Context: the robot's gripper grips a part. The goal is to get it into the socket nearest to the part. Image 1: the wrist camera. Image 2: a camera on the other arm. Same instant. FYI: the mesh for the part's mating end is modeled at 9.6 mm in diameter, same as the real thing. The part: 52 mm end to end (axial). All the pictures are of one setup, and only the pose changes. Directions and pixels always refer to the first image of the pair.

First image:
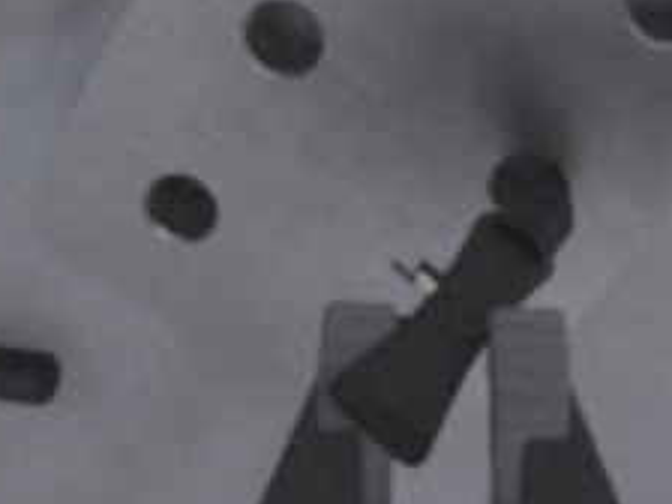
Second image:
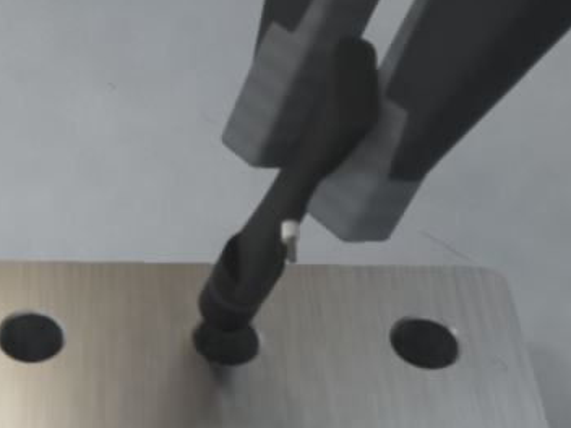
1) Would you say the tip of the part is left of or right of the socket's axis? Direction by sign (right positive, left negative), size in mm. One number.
2.3
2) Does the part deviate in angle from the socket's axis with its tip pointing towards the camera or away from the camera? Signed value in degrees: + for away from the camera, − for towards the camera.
3
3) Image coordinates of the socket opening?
(528, 191)
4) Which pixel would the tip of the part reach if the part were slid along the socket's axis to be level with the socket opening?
(545, 192)

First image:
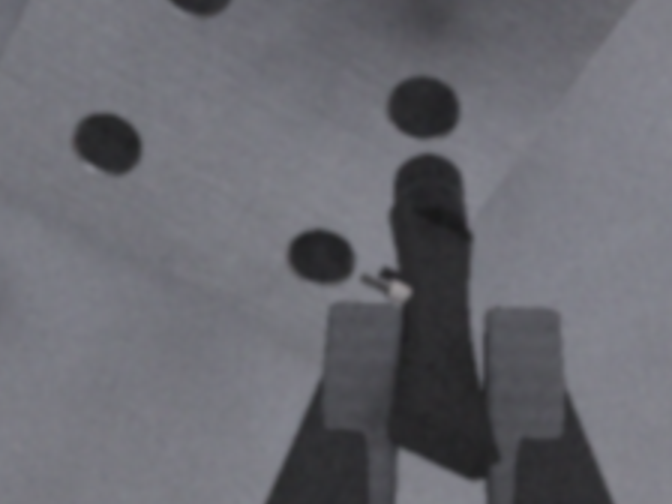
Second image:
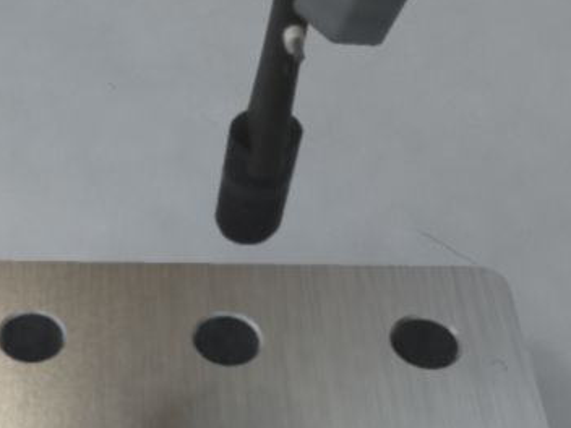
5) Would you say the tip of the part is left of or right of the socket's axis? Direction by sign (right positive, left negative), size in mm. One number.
1.3
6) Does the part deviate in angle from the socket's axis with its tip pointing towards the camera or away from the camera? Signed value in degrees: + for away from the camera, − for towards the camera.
0
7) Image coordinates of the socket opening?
(422, 110)
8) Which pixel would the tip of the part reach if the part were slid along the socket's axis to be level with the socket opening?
(431, 105)

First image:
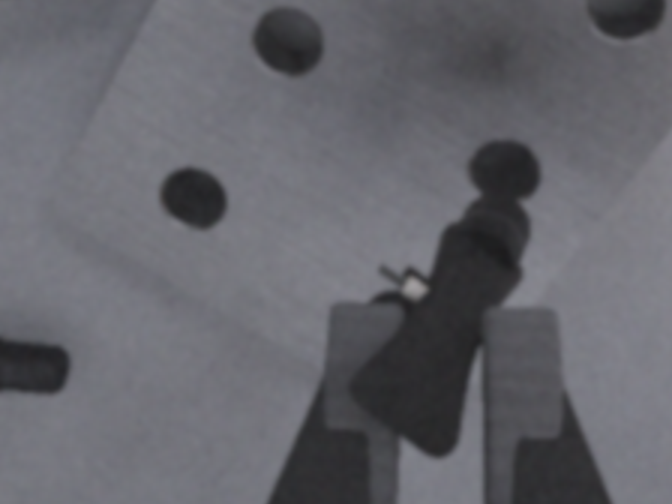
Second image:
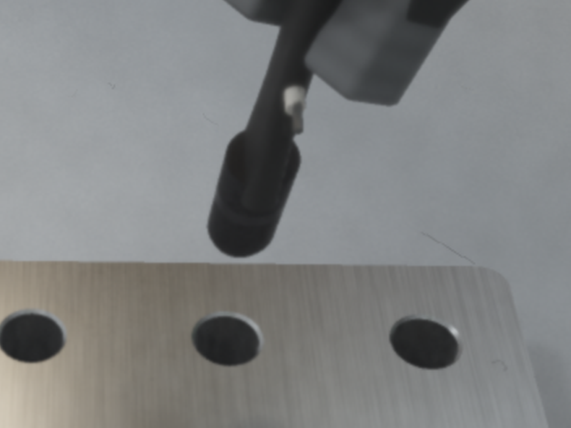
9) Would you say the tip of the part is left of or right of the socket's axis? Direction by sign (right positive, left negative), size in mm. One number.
-0.7
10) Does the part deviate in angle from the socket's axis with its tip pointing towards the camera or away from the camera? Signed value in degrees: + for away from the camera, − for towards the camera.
6
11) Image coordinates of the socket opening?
(504, 173)
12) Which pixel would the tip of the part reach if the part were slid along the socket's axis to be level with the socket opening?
(500, 150)

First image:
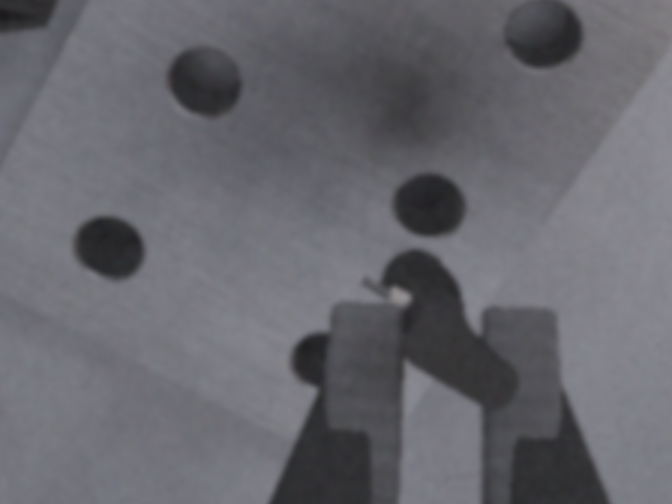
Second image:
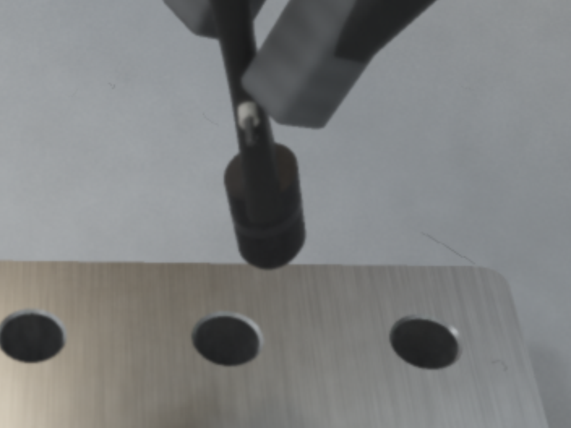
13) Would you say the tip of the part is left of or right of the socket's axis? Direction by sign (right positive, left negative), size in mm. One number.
-2.9
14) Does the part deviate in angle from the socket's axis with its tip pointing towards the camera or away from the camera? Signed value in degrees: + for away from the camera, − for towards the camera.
20
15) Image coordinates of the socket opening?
(428, 207)
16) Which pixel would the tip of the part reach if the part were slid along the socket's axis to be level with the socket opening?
(410, 215)
